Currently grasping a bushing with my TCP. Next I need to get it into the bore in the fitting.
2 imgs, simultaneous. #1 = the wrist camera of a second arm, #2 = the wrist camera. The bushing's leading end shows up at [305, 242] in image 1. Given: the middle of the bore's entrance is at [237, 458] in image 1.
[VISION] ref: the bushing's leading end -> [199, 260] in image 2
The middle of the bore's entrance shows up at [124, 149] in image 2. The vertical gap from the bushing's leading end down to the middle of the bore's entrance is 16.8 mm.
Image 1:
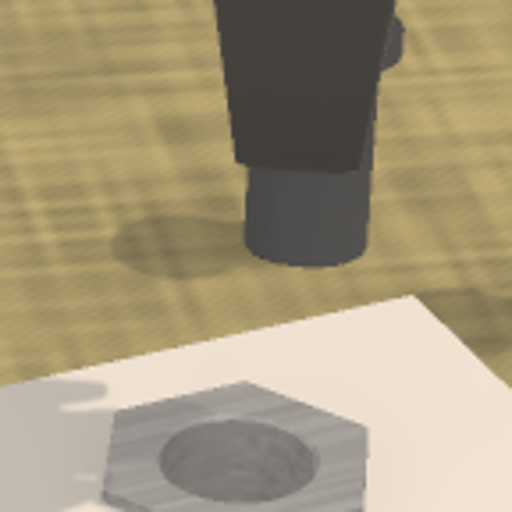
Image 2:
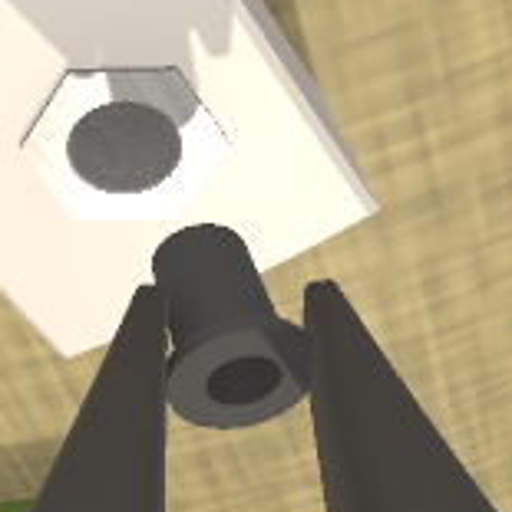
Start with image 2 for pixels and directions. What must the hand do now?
Tilt the bushing's back end 5° to the left, pivoting on its tip. Shift the bushing 6 mm to the left and 5 mm nearer to the camera. Then slide it straight in.
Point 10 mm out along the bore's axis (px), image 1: [242, 353]
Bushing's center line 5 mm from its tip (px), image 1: [308, 185]
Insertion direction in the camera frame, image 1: [-0.05, 0.88, 0.47]
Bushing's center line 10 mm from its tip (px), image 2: [221, 319]
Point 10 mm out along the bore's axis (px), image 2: [128, 195]
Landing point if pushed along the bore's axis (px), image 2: [184, 177]
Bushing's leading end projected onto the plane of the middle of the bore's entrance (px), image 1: [295, 417]
